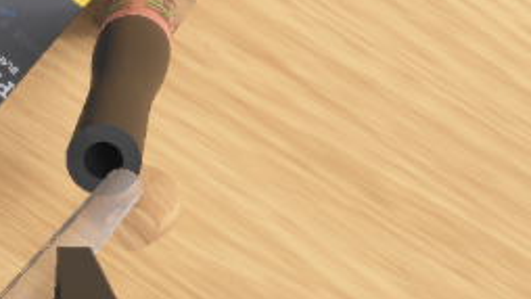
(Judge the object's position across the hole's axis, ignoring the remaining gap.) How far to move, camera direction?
3.4 mm away from the camera.
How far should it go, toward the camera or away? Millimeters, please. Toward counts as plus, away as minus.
-3.4 mm
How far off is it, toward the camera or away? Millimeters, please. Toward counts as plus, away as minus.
+3.4 mm
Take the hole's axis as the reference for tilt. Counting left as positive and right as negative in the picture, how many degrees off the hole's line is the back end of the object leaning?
12°
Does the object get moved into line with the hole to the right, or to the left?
left
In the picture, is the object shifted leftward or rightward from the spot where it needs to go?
It's shifted rightward.
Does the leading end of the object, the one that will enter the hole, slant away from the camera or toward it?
toward
